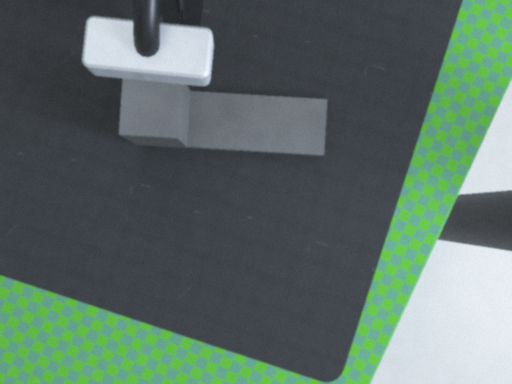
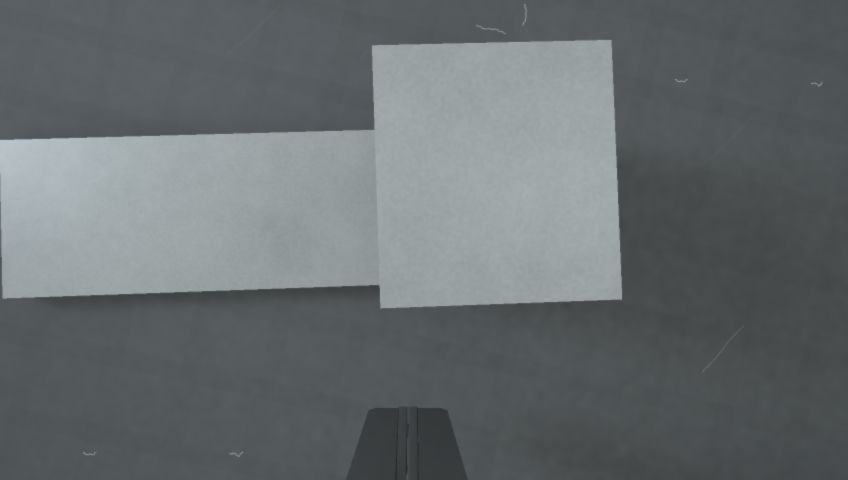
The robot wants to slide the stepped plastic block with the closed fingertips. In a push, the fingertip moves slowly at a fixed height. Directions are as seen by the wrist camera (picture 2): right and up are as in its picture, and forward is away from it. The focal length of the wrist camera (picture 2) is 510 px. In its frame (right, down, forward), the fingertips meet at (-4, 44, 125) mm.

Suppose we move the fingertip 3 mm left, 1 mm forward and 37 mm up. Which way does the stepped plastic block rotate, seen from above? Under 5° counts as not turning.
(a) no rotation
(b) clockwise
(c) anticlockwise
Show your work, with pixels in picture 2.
The push goes from (407, 419) to (395, 268).
In picture 2, it goes mostly up.
The center of mass is at (391, 200).
The push's line passes through the center of mass.
Pushing up, through the center of mass, slides it with almost no turn.
Answer: a
